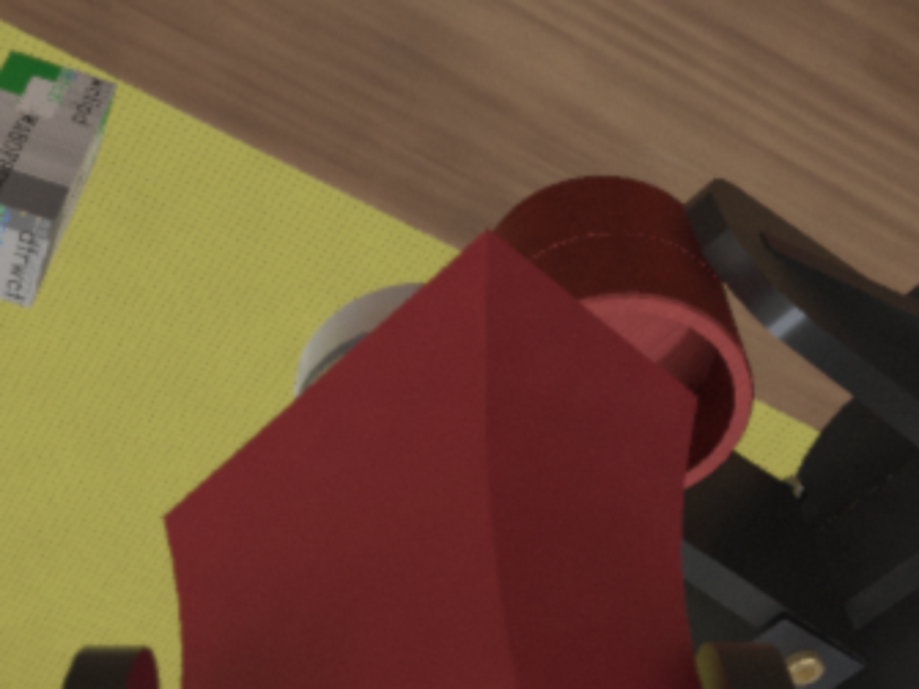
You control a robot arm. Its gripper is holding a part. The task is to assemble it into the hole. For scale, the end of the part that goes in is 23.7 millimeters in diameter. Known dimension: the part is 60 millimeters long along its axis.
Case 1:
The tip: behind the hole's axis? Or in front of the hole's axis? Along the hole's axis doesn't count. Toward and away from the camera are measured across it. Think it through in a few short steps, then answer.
Tip at (422, 381), hole at (621, 405)
Gap along the axis ≈ 14.5 mm
Pushed straight in, it lands at (421, 290)
Its miss has a component of 133.1 px toward the viewer
Scale that way ≈ 7.76 px/mm
Offset = 133.1 / 7.76 = 17.2 mm
=> in front
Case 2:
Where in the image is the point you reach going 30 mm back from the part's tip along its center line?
(425, 636)
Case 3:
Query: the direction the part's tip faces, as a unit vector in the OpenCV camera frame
[0.01, -0.43, 0.90]
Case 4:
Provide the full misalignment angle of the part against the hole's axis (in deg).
0°
